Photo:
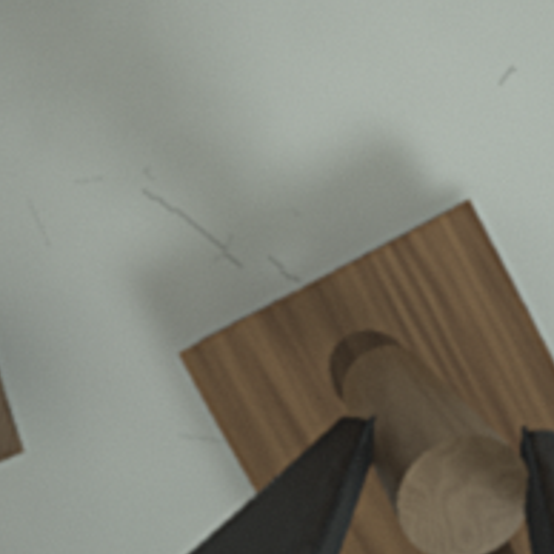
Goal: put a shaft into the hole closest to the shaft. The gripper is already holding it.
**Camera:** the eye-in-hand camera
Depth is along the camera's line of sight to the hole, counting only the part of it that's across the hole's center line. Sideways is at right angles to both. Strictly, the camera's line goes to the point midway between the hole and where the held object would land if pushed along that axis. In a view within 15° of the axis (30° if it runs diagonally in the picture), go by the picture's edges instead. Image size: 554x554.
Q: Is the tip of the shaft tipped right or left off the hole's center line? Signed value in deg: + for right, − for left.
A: -15

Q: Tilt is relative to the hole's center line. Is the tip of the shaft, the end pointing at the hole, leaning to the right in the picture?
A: No
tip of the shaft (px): (388, 390)
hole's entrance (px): (369, 371)
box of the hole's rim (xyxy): [327, 330, 411, 411]
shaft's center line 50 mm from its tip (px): (459, 491)
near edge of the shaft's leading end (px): (405, 348)
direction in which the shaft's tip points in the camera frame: [-0.17, -0.01, 0.99]
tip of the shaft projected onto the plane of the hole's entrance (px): (394, 372)
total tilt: 16 degrees
